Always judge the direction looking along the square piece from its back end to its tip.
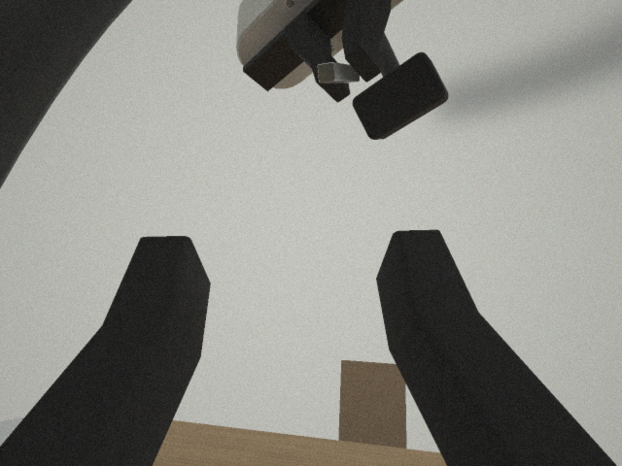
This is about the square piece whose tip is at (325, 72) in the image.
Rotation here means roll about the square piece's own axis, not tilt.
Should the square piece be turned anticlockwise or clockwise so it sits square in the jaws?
Clockwise
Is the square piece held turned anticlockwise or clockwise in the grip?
Anticlockwise
